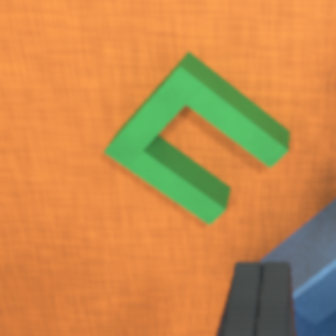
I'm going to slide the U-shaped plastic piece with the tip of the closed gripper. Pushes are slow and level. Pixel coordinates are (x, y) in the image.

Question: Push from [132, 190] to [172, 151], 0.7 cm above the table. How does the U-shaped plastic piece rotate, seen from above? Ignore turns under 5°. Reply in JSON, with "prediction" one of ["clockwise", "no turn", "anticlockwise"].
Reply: {"prediction": "no turn"}
